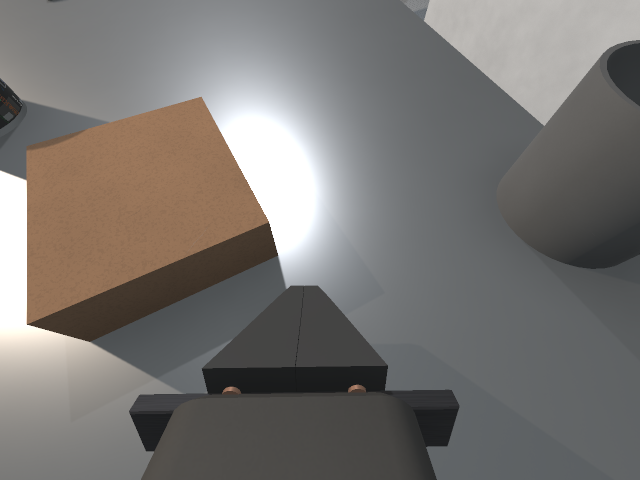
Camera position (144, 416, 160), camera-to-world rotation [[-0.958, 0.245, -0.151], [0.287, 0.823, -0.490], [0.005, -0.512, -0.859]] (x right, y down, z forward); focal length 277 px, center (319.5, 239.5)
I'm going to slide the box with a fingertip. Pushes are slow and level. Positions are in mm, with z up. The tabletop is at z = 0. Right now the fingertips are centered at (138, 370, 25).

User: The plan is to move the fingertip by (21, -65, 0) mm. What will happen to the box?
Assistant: It slides, and turns counterclockwise by about 10° (seen from above).
